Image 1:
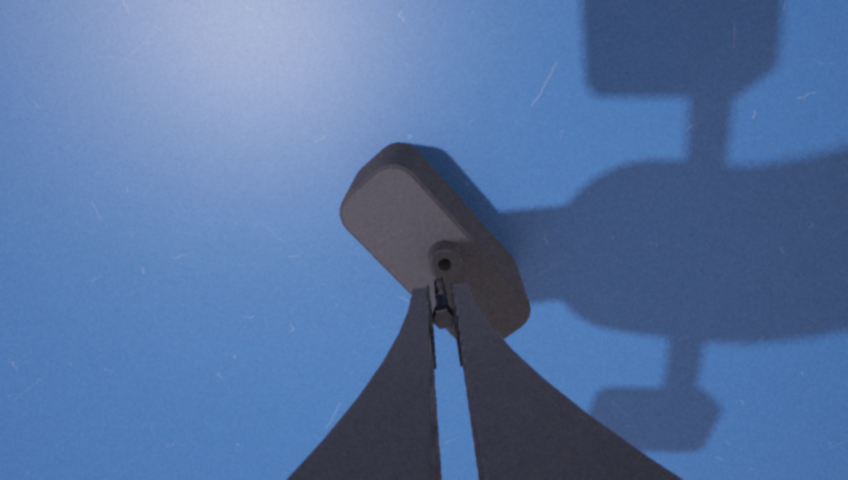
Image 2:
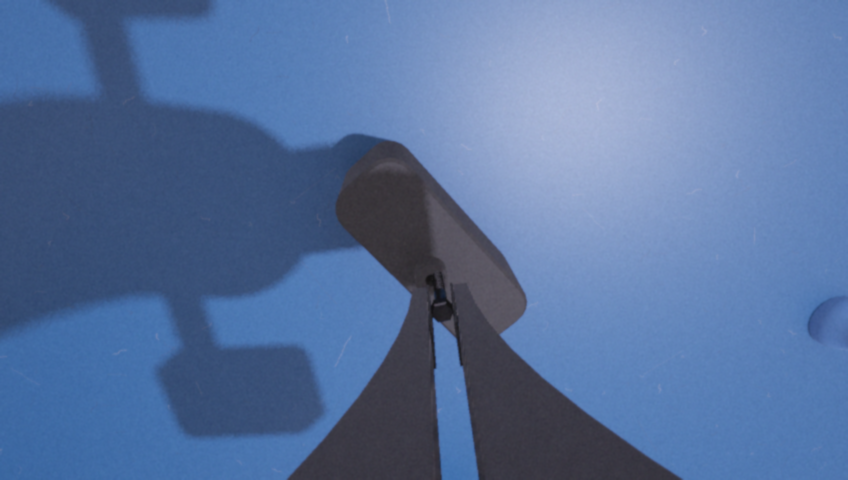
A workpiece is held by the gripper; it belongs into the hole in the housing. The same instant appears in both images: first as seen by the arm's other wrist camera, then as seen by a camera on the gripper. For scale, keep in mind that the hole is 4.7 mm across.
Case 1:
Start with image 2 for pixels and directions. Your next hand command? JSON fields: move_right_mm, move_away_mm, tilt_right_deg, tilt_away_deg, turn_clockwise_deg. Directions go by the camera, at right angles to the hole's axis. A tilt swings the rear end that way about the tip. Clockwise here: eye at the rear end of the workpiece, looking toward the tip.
{"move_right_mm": -2.5, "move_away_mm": 3.6, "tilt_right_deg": 3, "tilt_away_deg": -1, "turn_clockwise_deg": 0}
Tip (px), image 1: [439, 281]
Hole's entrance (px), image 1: [444, 264]
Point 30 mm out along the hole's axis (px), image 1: [446, 309]
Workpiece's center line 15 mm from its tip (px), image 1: [441, 303]
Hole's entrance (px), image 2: [431, 280]
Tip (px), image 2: [438, 275]
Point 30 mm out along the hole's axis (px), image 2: [439, 323]
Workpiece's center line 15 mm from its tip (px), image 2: [440, 296]
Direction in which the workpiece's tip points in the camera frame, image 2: [-0.02, -0.37, 0.93]
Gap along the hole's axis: 5.0 mm
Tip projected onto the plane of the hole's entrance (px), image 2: [437, 269]
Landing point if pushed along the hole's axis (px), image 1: [439, 275]
